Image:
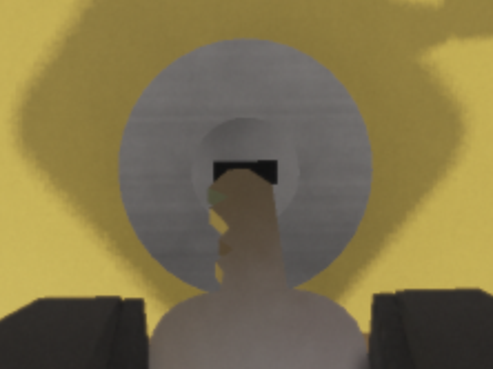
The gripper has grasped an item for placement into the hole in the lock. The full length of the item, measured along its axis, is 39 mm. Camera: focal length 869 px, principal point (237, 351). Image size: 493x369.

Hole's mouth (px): (245, 173)
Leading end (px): (238, 177)
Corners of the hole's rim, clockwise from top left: (213, 161), (277, 160), (277, 184), (213, 186)
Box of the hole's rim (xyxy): [213, 160, 277, 186]
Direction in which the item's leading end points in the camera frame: [-0.07, -0.76, 0.64]

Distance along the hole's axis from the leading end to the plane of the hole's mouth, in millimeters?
Can't tell exactly when looking along the axis: roughly 5 to 17 mm. A look from the side would settle it.
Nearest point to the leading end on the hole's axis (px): (247, 177)
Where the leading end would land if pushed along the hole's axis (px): (237, 172)

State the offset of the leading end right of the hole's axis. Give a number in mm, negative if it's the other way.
-1

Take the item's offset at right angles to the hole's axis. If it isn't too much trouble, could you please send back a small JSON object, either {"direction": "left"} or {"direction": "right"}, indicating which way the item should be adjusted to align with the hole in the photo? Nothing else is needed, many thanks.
{"direction": "right"}

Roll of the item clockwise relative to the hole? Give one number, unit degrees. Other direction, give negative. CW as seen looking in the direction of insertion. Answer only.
0

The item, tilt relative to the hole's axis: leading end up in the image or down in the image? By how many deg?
35 deg up

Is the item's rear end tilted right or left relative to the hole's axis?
Right

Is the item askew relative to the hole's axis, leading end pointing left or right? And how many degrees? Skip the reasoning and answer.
3 deg left
